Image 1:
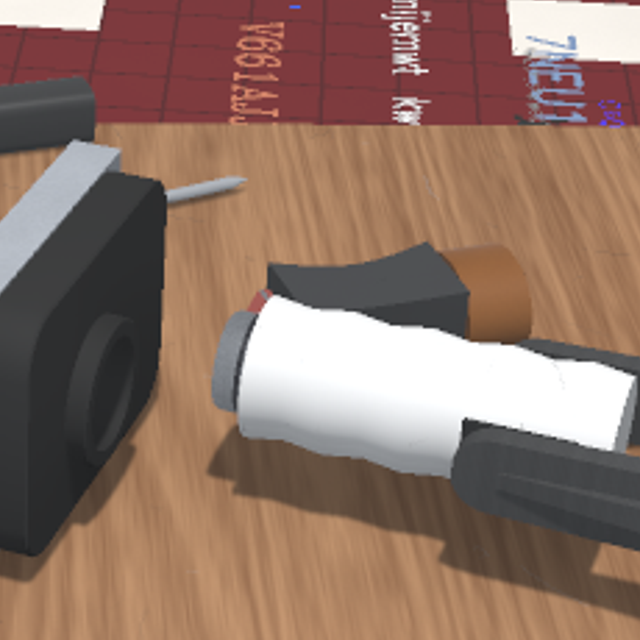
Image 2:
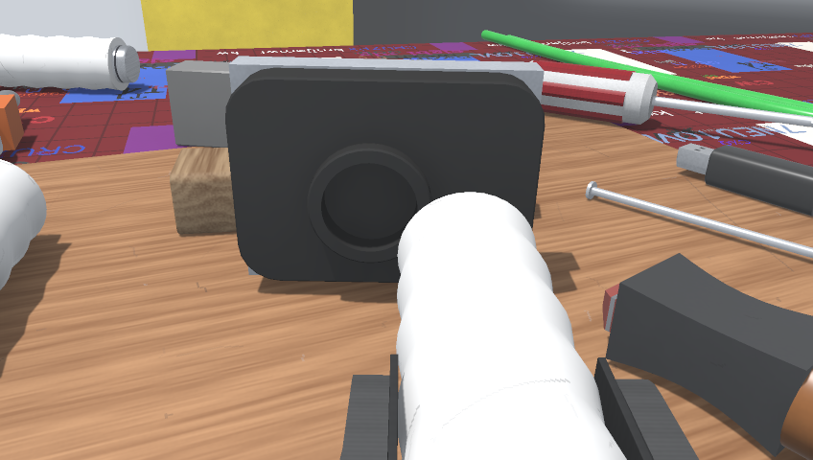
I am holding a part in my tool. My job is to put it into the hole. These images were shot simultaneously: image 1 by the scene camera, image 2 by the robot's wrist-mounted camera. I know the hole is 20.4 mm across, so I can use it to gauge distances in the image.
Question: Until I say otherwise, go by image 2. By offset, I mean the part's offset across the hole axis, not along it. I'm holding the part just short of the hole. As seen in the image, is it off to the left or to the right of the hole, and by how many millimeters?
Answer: To the right, 18.8 mm
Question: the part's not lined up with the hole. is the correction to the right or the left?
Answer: to the left
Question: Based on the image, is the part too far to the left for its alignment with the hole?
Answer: No
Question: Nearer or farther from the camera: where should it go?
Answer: nearer
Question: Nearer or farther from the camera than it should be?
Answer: farther
